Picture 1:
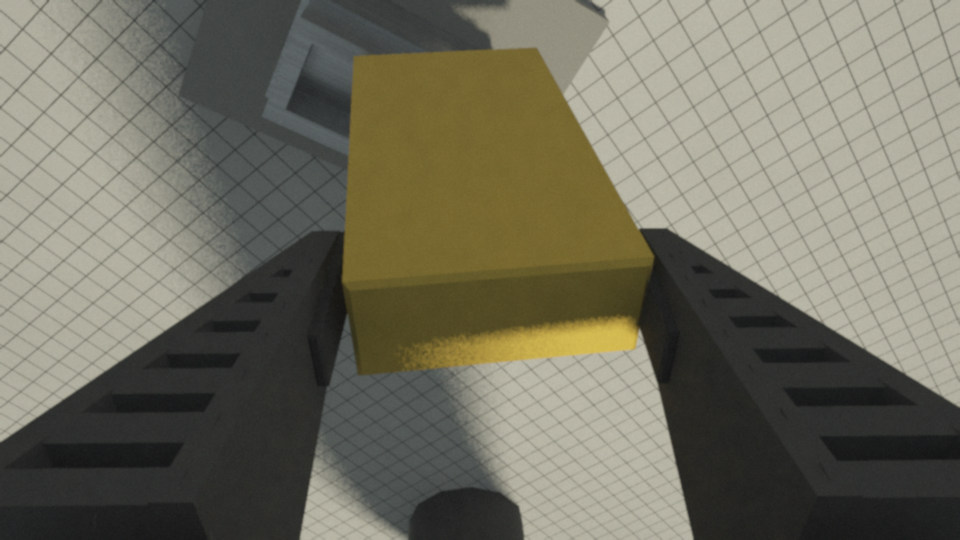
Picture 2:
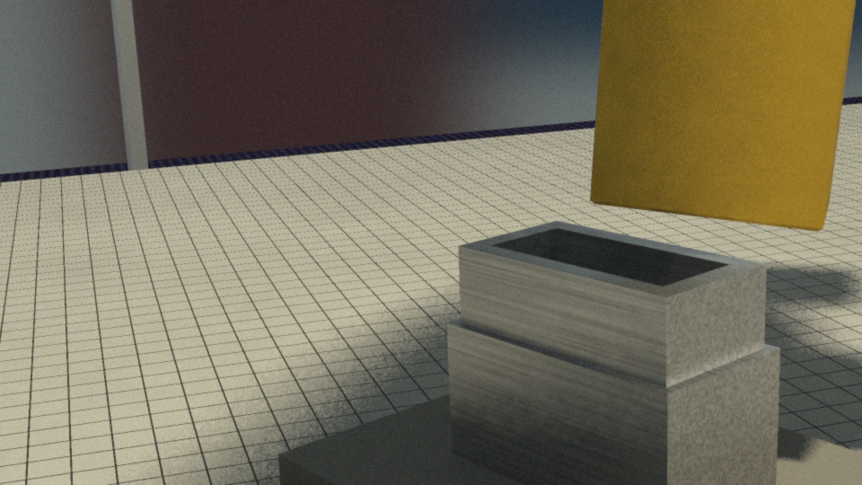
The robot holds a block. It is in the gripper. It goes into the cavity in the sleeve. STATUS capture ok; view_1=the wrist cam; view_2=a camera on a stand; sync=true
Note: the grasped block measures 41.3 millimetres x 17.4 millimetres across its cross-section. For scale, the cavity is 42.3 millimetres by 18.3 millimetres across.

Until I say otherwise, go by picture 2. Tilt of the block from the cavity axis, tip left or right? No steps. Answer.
left
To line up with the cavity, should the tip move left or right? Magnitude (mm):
left, 19.0 mm
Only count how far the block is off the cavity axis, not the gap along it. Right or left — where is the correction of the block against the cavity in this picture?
Left
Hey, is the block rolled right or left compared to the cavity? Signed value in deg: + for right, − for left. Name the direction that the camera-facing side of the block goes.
+29
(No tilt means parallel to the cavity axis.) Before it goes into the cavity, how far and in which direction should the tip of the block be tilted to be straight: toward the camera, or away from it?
3° toward the camera
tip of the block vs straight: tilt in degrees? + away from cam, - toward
+3°
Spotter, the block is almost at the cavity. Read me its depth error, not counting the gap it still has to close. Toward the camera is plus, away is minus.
-6.6 mm
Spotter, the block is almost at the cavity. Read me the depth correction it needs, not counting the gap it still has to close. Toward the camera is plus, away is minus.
+6.6 mm
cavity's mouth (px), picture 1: (378, 116)
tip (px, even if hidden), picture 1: (447, 87)
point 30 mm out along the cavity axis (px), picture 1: (367, 171)
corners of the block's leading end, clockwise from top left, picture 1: (357, 58), (532, 49), (529, 113), (365, 123)
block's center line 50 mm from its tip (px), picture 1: (473, 200)
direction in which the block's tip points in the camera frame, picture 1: [-0.13, -0.61, 0.78]
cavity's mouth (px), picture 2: (605, 254)
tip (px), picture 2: (709, 206)
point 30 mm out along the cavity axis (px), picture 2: (603, 92)
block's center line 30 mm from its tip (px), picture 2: (725, 44)
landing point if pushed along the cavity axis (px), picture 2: (709, 245)
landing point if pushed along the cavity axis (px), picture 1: (447, 75)
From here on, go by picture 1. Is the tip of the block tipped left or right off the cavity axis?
left
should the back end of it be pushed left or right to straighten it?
left
